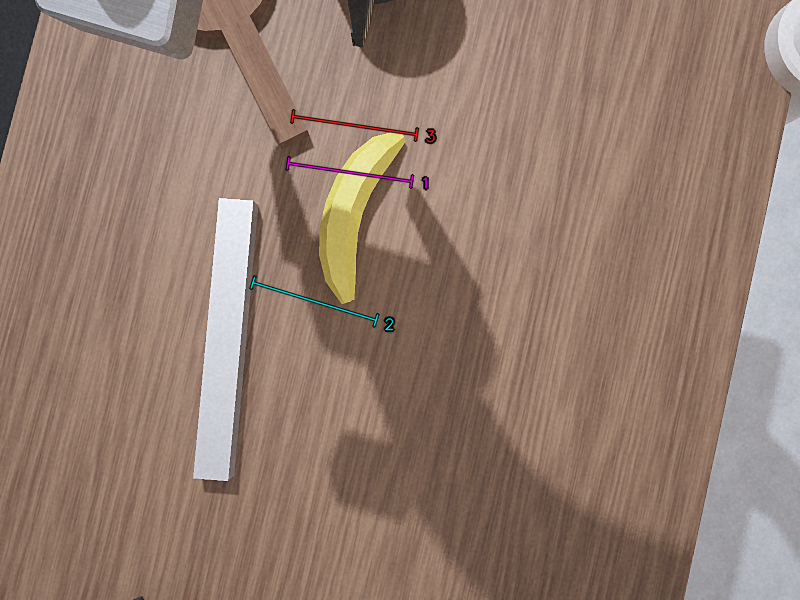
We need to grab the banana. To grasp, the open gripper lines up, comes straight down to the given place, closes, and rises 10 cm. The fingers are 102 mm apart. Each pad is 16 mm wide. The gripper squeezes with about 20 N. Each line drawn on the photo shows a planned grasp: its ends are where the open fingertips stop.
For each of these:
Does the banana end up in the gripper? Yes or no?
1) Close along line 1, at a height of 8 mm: Yes
